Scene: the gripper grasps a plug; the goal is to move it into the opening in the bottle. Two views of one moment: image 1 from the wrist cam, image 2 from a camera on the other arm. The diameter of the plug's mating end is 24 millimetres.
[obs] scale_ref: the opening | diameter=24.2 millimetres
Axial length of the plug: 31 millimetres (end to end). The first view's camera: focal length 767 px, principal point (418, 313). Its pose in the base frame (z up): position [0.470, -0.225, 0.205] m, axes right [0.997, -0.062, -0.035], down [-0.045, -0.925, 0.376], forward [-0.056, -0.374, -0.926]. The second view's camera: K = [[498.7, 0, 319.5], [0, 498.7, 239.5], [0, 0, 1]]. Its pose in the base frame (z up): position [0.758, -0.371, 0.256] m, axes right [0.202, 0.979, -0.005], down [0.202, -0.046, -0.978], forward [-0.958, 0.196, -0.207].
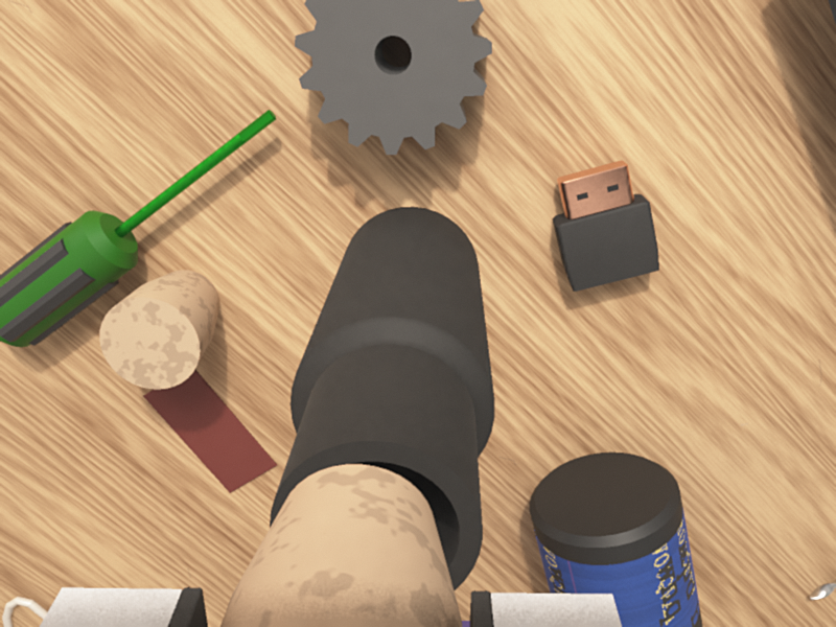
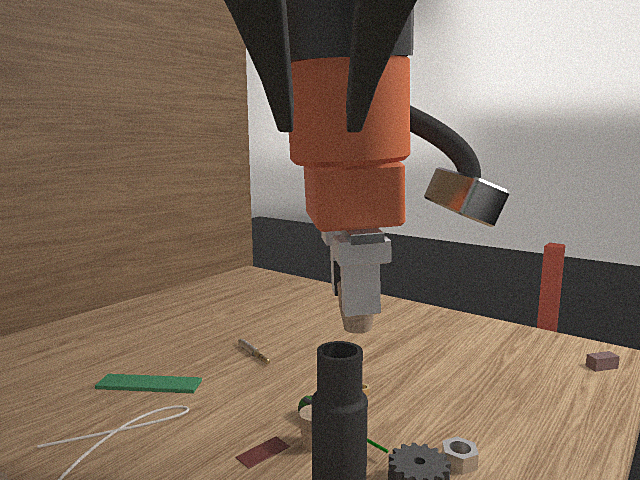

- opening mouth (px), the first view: (375, 533)
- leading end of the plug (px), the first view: (357, 527)
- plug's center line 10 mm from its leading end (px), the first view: (349, 590)
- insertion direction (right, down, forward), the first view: [0.04, -0.38, 0.93]
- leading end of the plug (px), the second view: (358, 327)
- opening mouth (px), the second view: (339, 350)
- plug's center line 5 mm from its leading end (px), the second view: (357, 320)
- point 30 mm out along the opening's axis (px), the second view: (339, 307)
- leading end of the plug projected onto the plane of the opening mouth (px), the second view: (357, 348)
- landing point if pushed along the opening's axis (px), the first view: (369, 459)
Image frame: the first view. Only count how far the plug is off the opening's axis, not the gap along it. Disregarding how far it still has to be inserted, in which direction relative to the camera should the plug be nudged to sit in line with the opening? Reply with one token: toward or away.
away
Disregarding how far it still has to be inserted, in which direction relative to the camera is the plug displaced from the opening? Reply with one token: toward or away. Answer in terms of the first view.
toward
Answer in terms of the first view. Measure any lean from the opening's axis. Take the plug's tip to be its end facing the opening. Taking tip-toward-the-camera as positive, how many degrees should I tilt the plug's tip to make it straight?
-3 degrees
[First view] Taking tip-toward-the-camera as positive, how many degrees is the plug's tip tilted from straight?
3 degrees
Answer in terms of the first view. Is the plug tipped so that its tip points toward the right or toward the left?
Its tip points toward the left.
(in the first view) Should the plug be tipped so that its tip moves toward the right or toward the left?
Its tip should move toward the right.
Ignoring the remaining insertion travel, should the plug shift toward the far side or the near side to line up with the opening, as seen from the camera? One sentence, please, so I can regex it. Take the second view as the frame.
It should shift toward the near side.
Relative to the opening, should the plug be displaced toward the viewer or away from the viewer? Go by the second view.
Toward the viewer
